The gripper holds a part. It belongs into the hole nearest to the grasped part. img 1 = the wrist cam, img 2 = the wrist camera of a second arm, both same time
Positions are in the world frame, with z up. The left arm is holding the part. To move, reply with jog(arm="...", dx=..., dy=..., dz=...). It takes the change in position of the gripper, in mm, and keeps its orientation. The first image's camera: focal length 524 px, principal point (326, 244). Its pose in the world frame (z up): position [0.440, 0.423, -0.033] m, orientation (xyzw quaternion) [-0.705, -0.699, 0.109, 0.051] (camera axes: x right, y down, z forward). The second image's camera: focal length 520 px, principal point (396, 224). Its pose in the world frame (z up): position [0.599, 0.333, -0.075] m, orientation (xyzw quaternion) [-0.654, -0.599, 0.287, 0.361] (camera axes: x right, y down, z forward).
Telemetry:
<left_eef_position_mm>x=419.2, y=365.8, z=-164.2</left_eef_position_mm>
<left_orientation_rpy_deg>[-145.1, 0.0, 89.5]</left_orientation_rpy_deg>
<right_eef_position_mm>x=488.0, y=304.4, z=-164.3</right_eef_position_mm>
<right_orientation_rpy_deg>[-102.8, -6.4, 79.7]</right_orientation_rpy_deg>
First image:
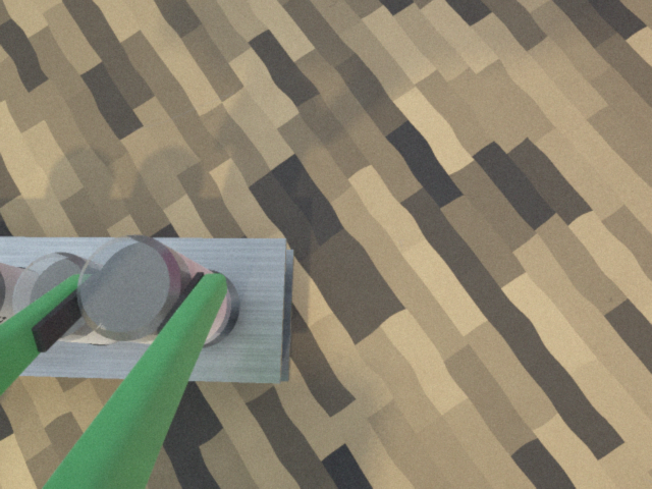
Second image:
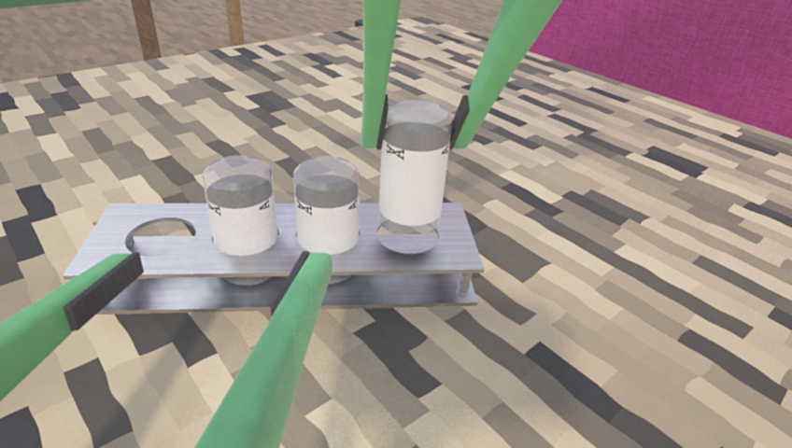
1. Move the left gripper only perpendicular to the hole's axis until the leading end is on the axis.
jog(arm="left", dx=-0.6, dy=0.0, dz=0.0)
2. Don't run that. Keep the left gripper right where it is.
jog(arm="left", dx=0.0, dy=0.0, dz=0.0)
